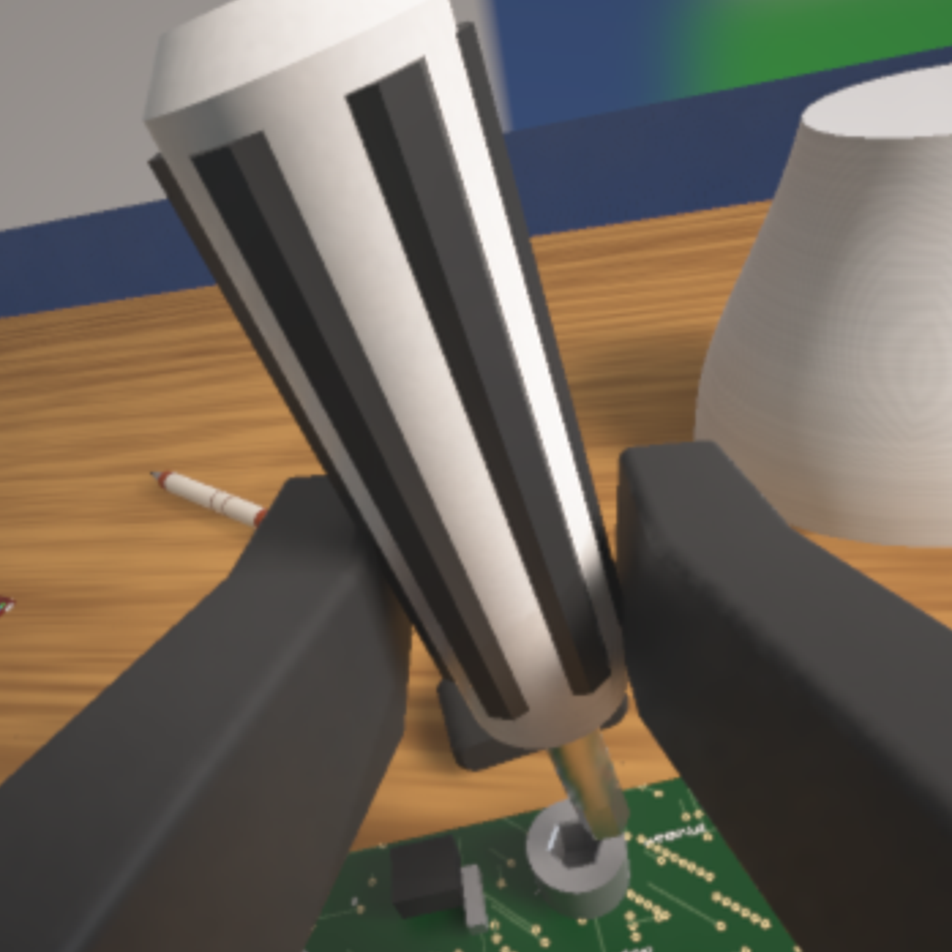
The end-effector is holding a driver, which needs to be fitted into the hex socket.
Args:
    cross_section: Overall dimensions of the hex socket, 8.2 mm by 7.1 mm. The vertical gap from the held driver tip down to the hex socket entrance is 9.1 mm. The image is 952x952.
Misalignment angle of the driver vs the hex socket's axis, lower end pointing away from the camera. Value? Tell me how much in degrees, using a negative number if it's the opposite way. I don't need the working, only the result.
+1
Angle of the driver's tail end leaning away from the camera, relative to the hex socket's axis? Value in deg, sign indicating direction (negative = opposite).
-1
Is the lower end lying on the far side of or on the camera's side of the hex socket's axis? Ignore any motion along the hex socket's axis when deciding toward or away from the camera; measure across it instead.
camera's side
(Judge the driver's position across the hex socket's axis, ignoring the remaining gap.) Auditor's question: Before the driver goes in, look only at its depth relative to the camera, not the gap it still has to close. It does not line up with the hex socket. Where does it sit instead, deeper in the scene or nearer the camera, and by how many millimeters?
Nearer the camera, 1.8 mm
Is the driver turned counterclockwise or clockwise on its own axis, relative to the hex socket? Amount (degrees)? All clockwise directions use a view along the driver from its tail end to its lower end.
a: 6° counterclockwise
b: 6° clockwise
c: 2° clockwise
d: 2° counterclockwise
b
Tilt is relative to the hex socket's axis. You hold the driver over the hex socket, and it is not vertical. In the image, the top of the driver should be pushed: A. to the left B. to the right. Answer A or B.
B
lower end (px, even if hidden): (605, 819)
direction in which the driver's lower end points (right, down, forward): [0.30, 0.69, 0.65]
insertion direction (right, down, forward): [0.20, 0.73, 0.66]
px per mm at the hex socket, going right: 6.3
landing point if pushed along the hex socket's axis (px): (610, 848)
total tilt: 7°
